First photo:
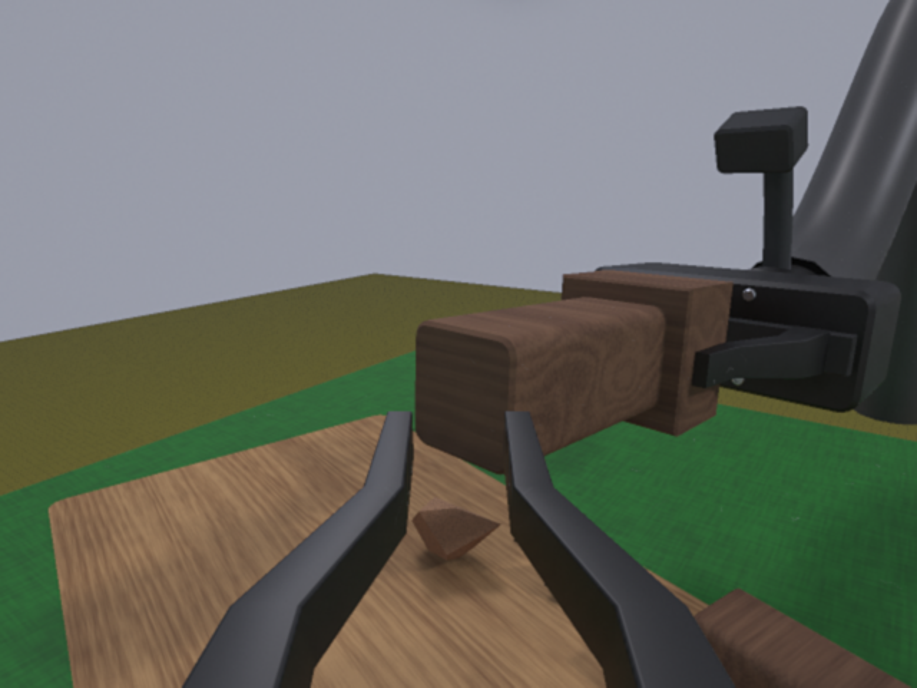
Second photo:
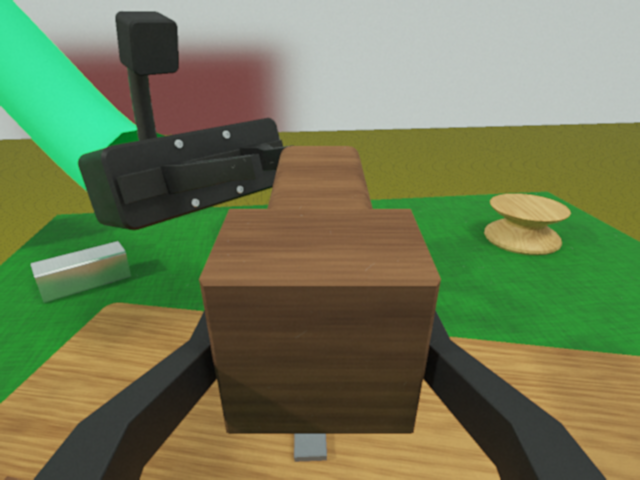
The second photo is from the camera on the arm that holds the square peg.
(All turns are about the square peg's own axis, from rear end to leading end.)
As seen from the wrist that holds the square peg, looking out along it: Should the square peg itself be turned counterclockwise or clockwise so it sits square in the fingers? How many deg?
0°
